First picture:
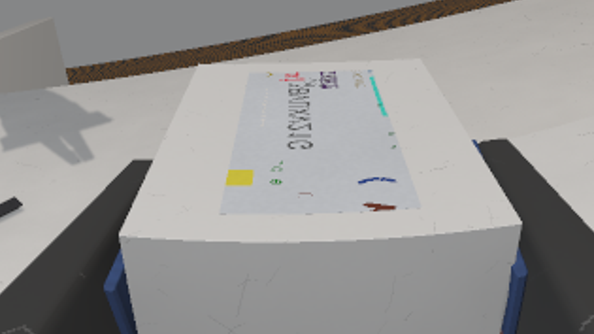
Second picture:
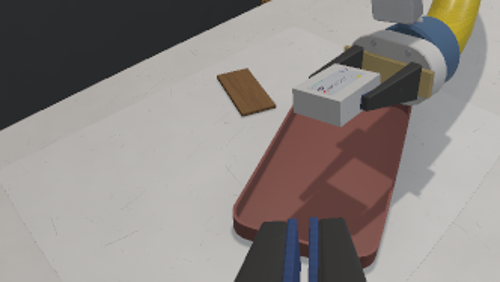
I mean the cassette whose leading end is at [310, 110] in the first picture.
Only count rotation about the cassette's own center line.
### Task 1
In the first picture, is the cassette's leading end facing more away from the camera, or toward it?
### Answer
away
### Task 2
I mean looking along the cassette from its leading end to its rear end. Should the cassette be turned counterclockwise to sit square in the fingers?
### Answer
no
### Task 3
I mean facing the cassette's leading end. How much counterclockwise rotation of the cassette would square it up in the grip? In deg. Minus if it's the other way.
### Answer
-4
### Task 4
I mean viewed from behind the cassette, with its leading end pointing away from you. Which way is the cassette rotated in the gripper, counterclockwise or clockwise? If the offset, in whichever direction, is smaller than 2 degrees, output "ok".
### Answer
clockwise
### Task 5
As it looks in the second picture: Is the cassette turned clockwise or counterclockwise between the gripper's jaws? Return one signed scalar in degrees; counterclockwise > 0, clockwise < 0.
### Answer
4
